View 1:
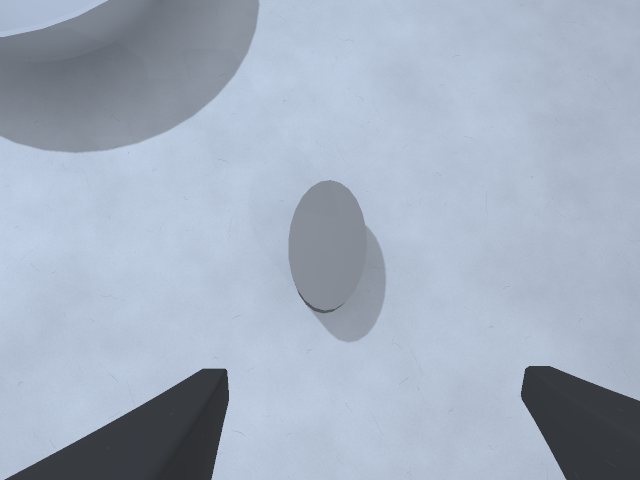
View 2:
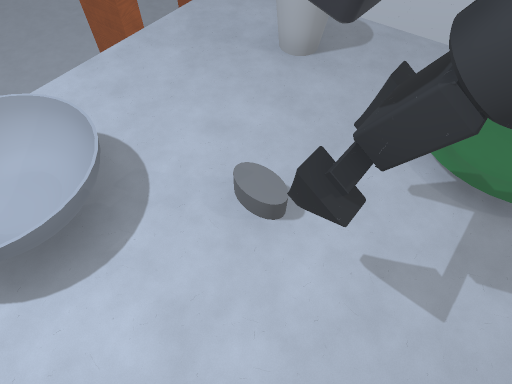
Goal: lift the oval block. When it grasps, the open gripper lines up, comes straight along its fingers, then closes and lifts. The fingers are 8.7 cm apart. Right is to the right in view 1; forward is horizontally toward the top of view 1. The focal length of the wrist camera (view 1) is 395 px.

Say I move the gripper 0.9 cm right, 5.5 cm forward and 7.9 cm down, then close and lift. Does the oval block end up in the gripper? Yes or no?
Yes

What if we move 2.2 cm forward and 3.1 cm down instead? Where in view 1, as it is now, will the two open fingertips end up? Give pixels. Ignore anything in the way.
[248, 311] and [473, 310]

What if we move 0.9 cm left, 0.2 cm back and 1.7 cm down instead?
[211, 383] and [471, 381]

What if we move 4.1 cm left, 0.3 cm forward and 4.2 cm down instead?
[145, 362] and [364, 361]

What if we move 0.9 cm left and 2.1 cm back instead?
[191, 462] and [499, 459]

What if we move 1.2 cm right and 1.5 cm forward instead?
[271, 330] and [556, 329]

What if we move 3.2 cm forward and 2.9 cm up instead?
[209, 258] and [567, 257]

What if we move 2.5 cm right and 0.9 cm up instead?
[313, 387] and [629, 385]
